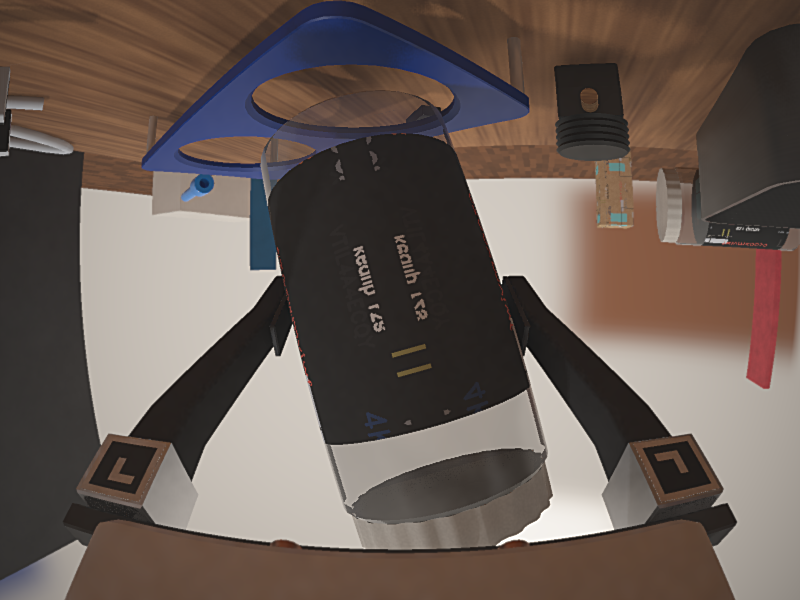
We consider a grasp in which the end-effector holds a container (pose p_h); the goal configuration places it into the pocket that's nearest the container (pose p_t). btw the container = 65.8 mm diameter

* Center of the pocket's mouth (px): (352, 110)
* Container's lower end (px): (352, 145)
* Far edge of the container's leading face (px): (357, 182)
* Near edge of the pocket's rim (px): (353, 67)
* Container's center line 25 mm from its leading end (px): (369, 208)
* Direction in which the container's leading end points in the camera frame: [-0.27, -0.95, 0.15]
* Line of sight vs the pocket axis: 70 degrees
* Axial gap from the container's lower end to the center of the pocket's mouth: 12.3 mm
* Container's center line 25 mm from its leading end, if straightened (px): (351, 215)
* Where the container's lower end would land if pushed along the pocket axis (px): (353, 113)
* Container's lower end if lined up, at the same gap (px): (351, 142)
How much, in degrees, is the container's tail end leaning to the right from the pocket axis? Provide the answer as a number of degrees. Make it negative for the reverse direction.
14
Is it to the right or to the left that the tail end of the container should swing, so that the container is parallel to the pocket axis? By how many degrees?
14 degrees left
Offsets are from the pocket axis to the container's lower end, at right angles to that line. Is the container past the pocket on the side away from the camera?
Yes
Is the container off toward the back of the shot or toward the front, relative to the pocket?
Toward the back
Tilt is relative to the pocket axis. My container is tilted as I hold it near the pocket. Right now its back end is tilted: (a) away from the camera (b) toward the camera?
b
